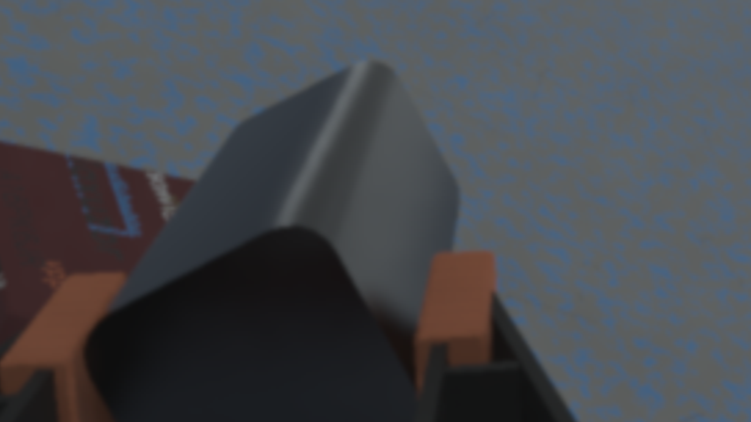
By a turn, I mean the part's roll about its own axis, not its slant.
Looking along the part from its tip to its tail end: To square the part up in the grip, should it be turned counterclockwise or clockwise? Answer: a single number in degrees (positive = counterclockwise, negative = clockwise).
25
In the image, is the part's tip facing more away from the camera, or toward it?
away
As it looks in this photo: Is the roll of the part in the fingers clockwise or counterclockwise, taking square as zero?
counterclockwise
